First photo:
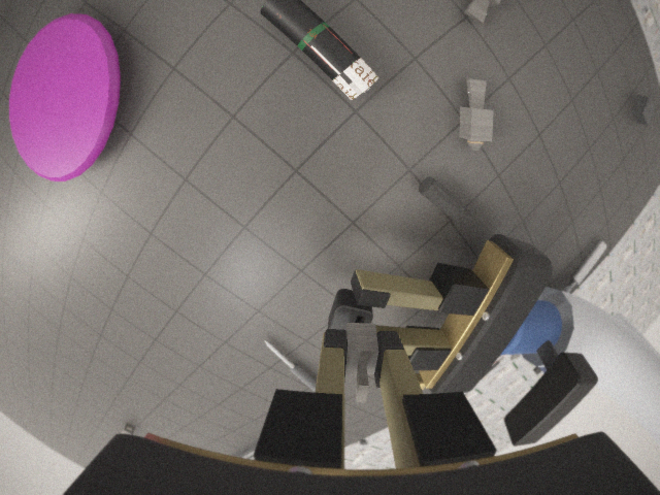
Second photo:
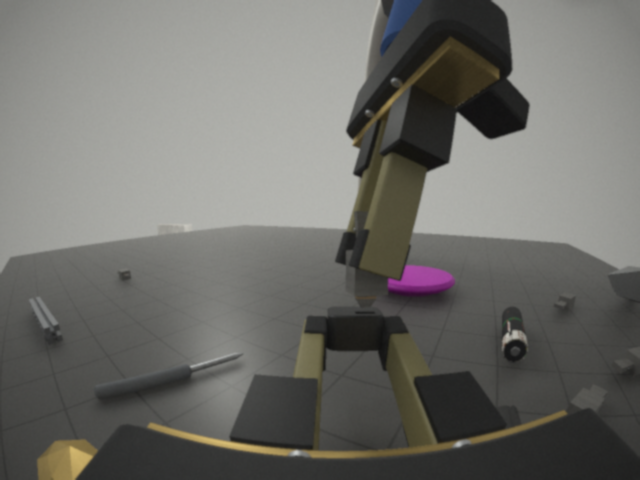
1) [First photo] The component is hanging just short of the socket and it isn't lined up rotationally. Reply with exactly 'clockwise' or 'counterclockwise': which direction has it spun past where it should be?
counterclockwise

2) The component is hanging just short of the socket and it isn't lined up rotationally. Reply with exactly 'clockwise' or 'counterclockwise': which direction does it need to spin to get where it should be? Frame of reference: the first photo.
clockwise

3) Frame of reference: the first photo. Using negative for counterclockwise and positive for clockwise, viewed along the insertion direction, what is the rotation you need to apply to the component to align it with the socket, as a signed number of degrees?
+13°
